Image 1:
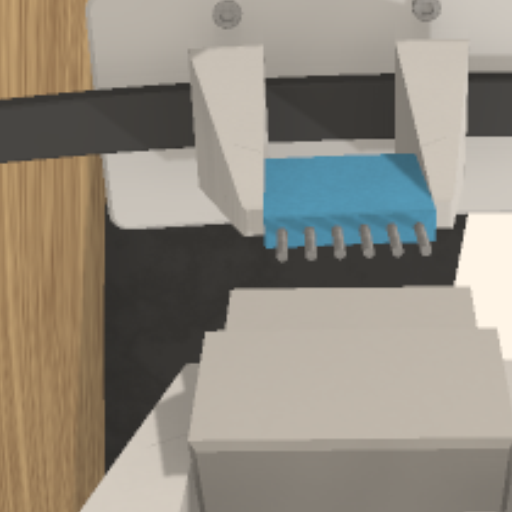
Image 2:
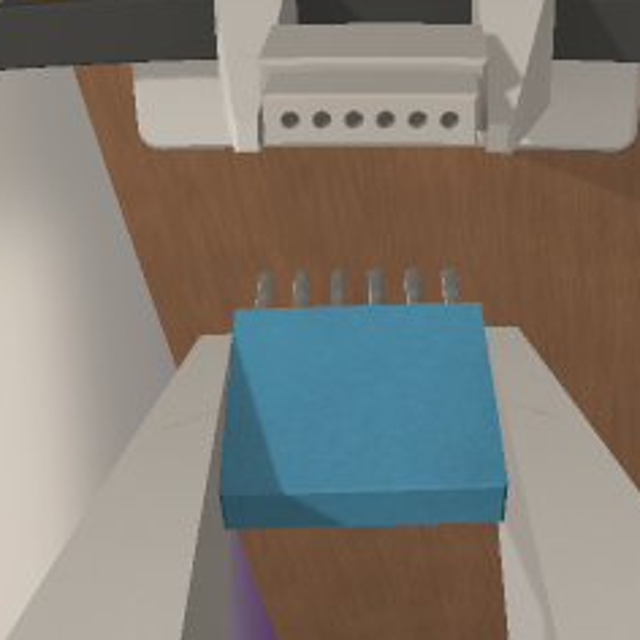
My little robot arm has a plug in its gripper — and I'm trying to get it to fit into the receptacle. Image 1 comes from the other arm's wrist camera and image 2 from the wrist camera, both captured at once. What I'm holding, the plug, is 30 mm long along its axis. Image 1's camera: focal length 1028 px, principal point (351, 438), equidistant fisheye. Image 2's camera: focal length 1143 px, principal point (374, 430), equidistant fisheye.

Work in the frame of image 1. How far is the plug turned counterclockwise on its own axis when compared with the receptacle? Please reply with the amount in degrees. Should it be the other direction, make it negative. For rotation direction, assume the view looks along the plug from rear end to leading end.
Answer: 0
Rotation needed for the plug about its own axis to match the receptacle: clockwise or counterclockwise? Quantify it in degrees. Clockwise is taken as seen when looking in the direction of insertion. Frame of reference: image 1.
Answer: 0 degrees
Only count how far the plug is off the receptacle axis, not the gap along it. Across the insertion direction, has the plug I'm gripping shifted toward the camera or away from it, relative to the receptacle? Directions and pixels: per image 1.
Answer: It has shifted away from the camera.
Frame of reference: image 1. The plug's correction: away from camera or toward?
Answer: Toward the camera.
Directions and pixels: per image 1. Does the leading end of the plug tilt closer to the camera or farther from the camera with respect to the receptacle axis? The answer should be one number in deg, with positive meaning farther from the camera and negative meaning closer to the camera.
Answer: -9
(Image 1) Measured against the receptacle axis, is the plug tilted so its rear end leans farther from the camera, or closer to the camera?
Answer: Farther
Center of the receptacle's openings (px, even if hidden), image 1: (351, 309)
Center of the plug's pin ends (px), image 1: (354, 253)
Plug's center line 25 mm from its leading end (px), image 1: (342, 180)
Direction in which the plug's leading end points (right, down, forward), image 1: [0.07, 0.58, -0.81]
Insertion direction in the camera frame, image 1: [0.01, 0.69, -0.72]
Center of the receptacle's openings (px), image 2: (370, 120)
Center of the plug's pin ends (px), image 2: (357, 274)
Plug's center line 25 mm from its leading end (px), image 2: (362, 464)
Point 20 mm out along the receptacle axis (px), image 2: (361, 195)
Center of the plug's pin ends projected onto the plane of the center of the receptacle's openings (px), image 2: (366, 183)
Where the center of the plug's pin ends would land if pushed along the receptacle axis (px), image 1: (356, 367)
